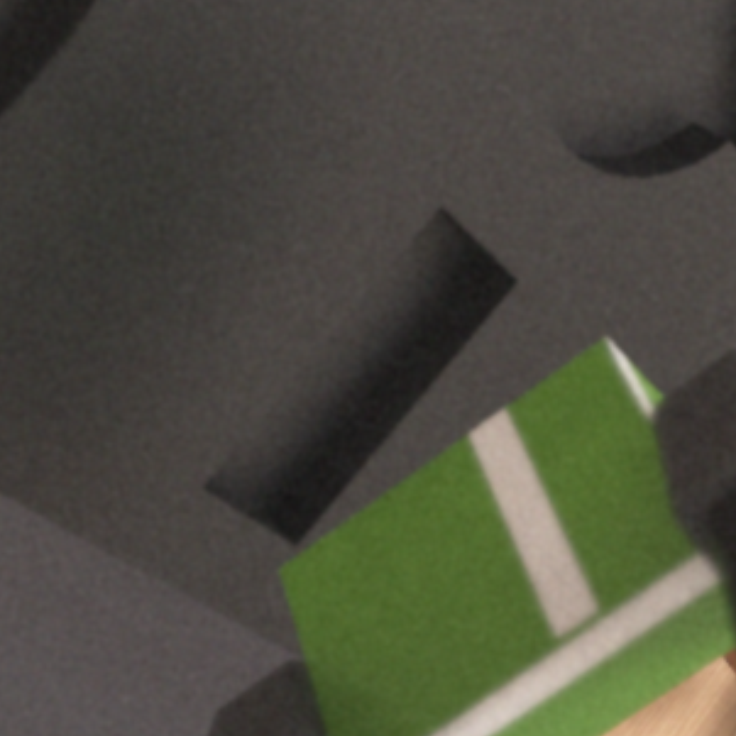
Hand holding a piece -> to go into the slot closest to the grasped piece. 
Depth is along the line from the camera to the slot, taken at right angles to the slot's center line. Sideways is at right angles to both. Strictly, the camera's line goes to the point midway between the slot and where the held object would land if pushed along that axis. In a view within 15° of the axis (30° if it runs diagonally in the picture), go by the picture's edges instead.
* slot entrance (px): [366, 380]
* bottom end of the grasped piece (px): [477, 484]
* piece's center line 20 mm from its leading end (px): [554, 664]
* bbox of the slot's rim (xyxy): [202, 205, 519, 547]
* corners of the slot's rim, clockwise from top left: [441, 205], [519, 280], [296, 547], [202, 488]
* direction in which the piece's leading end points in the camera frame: [-0.34, -0.65, 0.68]
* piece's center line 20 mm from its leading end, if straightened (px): [617, 609]
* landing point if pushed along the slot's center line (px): [313, 337]
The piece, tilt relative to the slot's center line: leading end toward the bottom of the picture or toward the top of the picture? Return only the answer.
up
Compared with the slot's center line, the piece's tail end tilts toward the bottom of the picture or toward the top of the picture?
down
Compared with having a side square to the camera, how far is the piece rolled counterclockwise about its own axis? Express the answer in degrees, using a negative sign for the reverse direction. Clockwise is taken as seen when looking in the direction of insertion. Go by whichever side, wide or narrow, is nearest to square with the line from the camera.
+18
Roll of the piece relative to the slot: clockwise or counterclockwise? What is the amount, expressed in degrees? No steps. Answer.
clockwise, 1°
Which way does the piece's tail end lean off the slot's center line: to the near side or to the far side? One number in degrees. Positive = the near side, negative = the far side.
0
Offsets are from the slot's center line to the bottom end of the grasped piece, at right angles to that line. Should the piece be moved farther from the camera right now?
Yes
